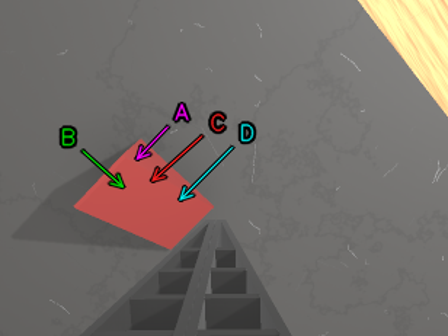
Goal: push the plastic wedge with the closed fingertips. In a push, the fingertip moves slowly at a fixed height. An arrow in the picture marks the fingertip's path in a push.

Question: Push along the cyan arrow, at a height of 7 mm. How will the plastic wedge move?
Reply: It slides, and turns clockwise by about 20° (seen from above).
